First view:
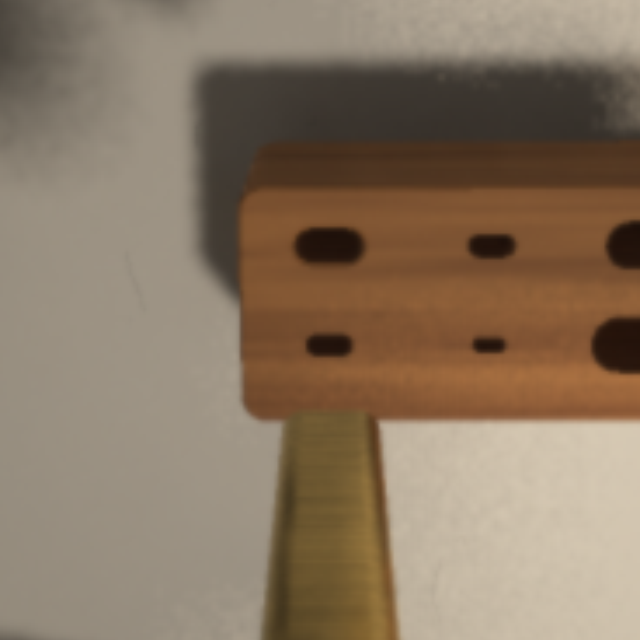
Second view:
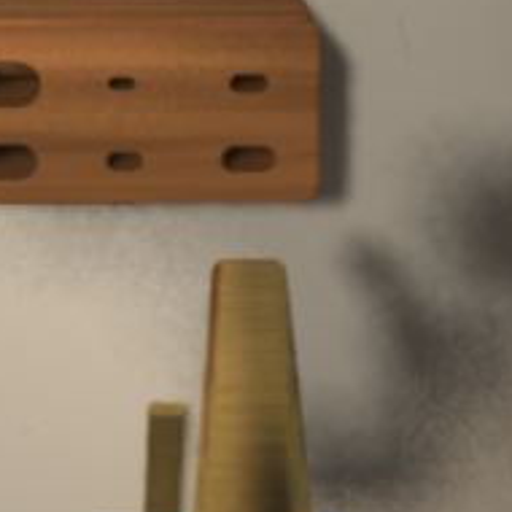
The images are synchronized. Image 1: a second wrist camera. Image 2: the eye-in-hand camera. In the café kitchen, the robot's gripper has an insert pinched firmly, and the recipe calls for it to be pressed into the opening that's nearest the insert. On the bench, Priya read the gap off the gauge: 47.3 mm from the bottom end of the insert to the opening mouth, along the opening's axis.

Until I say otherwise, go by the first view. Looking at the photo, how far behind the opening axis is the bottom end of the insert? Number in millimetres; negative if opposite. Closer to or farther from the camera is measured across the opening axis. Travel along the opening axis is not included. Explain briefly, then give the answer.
The first view: leading end at (331, 432), opening at (329, 246)
The second view: leading end at (249, 274), opening at (249, 160)
Let g be the gap along the axis, d the offset away from the first view's camera, and s the offset to the right in the first view
s ≈ 0.1 mm
In the first view it looks 17.5 mm out along the axis: 0.31 g + 0.95 d = 17.5
In the second view it looks 13.9 mm out along the axis: 0.36 g - 0.93 d = 13.9
Solving: g = 46.8 mm, d = 3.2 mm
So: 3.2
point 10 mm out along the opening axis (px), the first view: (329, 269)
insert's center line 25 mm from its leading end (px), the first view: (330, 602)
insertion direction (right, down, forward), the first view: [0.01, -0.18, 0.98]
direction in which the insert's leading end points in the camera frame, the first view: [0.02, -0.17, 0.99]
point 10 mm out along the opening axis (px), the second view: (249, 181)
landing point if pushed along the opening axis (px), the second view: (248, 143)
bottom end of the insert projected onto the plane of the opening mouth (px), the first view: (329, 268)
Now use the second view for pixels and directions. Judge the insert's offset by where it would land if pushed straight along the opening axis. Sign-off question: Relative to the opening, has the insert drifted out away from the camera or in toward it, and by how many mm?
In toward the camera, 3.2 mm
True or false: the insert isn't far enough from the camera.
True
